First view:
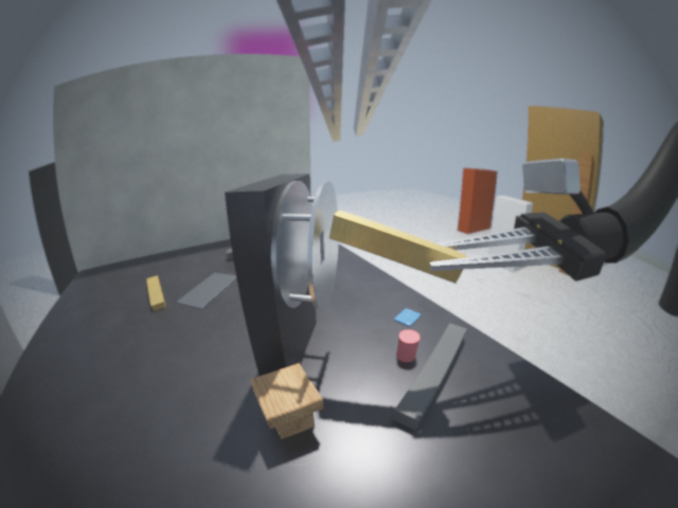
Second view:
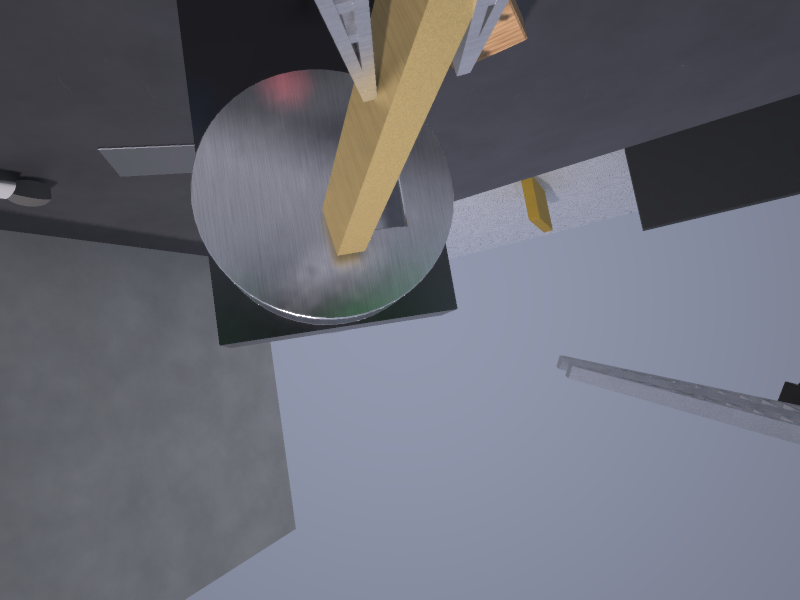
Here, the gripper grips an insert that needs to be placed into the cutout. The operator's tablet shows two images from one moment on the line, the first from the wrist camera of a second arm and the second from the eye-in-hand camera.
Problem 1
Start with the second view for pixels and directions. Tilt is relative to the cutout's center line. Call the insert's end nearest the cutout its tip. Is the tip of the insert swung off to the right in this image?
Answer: No.
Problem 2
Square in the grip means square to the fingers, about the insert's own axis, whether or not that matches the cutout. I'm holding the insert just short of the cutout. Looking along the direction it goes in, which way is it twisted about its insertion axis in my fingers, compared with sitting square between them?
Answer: Counterclockwise
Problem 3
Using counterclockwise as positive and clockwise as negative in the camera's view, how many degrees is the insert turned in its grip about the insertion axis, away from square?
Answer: +4°
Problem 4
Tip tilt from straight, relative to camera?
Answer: 17° toward the camera.
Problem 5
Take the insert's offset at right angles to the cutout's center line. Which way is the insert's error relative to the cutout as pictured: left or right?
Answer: Left
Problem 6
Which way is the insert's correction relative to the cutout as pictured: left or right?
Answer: Right
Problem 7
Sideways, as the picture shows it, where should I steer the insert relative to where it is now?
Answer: Further right
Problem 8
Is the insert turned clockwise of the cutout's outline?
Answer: No.
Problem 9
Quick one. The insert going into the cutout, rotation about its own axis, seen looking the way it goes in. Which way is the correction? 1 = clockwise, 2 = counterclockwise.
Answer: 1
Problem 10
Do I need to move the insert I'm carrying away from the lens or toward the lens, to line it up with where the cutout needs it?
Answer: I need to move it away from the lens.
